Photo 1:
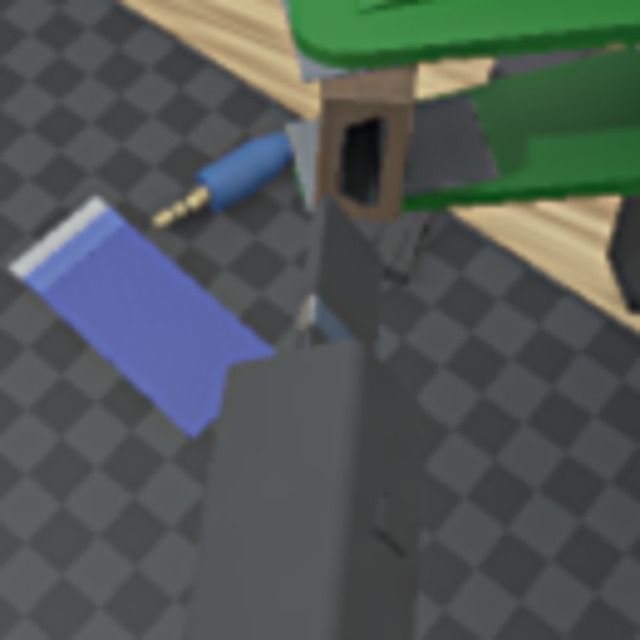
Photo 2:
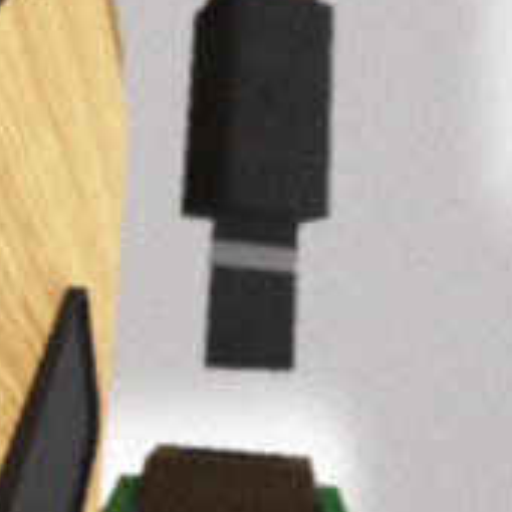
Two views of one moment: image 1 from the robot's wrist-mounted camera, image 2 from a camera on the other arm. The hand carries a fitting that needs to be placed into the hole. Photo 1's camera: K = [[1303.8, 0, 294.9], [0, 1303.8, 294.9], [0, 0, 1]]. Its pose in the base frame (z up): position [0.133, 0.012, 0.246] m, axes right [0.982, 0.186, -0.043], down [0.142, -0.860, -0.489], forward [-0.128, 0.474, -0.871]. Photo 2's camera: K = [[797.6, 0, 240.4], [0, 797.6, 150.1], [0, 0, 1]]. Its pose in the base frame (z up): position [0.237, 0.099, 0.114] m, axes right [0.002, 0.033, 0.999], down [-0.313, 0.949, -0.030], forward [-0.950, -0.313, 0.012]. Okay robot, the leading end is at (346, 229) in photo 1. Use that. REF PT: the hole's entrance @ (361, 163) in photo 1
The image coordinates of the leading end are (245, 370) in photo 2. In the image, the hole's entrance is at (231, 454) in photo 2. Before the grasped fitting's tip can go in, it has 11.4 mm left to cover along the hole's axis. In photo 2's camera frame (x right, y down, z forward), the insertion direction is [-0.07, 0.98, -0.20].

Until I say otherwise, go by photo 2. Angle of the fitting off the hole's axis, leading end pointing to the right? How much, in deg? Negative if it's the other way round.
1

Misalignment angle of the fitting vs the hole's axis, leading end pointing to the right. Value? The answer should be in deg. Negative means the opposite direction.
1

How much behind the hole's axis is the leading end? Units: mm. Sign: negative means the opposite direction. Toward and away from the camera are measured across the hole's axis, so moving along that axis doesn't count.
1.3

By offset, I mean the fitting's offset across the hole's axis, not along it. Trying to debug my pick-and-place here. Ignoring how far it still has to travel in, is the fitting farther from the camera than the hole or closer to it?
Farther
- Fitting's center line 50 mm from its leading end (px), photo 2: (261, 43)
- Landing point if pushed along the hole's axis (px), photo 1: (351, 156)
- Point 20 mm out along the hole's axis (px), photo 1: (353, 295)

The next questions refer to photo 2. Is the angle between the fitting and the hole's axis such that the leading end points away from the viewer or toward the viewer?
Toward

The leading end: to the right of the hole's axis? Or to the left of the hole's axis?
Right
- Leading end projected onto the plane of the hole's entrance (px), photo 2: (240, 453)

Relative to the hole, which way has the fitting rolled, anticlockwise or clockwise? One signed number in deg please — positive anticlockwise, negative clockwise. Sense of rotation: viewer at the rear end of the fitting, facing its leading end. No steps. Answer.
31
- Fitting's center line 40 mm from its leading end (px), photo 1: (311, 544)
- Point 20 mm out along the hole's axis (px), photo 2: (241, 308)

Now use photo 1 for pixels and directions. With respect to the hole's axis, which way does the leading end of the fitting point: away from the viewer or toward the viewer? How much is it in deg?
Toward, 1°
